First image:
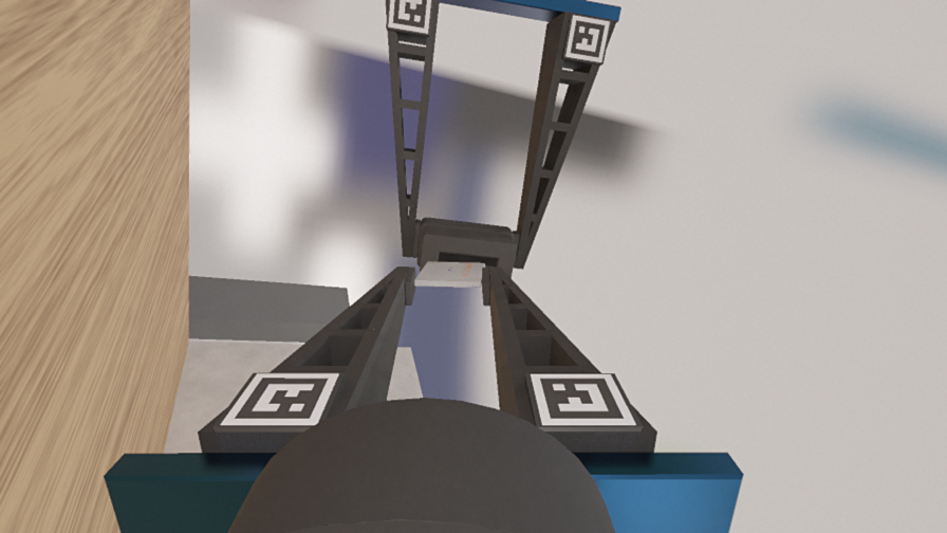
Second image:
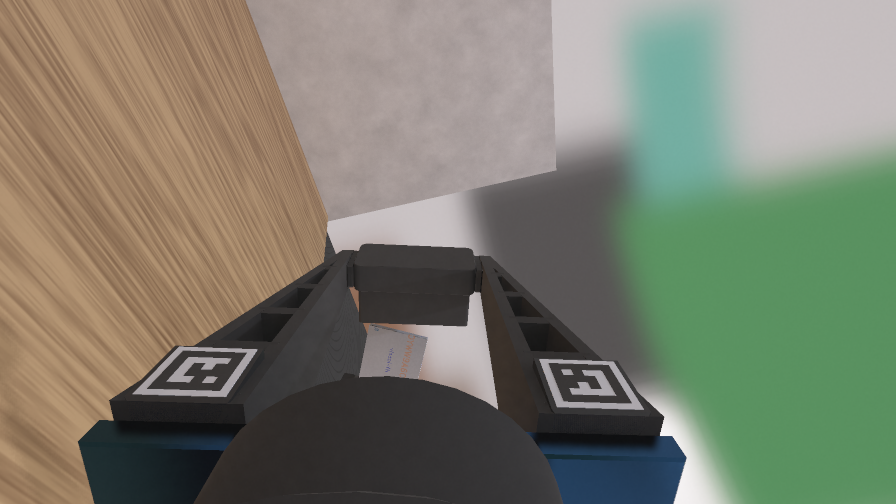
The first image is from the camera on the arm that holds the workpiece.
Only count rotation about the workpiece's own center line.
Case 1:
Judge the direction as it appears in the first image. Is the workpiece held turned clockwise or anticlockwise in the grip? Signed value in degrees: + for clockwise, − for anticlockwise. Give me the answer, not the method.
0

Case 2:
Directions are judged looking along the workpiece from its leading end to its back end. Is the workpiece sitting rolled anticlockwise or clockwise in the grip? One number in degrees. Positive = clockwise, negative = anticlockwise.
0
